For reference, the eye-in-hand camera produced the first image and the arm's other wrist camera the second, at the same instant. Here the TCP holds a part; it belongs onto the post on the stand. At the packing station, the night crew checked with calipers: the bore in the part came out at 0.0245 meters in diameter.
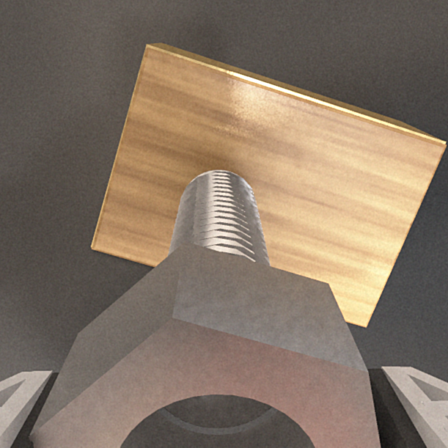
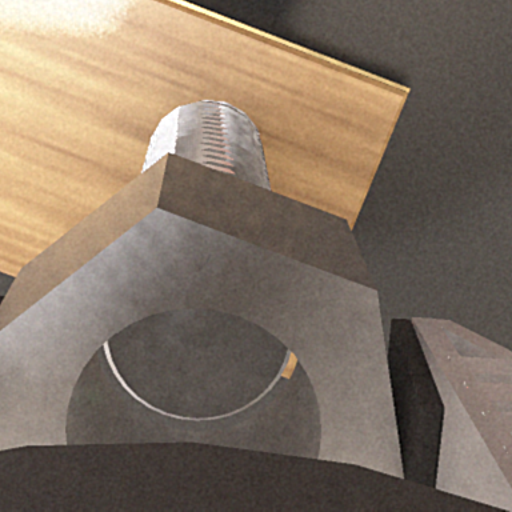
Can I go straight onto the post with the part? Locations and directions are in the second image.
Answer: Yes. It's lined up and straight, so guide it straight on.
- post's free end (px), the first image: [218, 370]
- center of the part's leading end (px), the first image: [218, 369]
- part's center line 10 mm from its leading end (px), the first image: [217, 417]
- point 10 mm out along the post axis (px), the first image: [217, 417]
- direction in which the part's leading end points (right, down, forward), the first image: [-0.01, -0.25, 0.97]
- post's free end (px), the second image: [198, 330]
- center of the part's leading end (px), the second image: [198, 333]
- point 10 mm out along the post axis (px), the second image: [196, 373]
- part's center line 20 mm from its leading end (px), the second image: [193, 429]
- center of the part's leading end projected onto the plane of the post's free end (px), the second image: [198, 332]
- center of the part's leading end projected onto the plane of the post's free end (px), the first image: [218, 369]
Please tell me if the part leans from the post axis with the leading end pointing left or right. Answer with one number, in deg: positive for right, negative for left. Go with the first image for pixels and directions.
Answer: 0
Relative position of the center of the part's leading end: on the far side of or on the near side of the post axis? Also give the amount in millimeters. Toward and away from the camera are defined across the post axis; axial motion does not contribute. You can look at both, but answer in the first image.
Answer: near side, 0.2 mm
